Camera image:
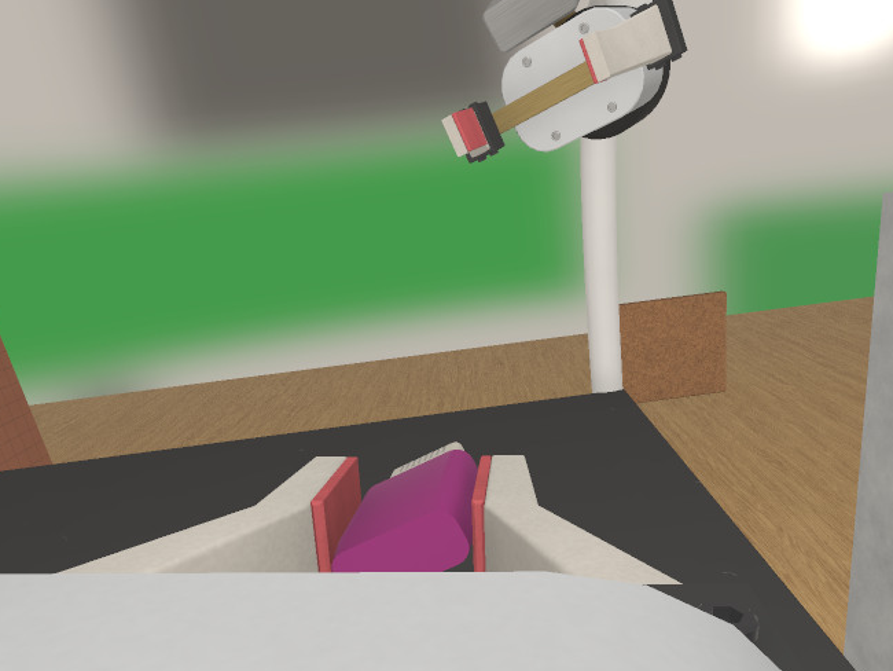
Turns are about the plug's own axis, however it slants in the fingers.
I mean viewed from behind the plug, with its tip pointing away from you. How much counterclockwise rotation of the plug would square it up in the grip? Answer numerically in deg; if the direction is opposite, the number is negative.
-25
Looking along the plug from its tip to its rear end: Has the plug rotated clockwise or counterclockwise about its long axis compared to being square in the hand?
clockwise
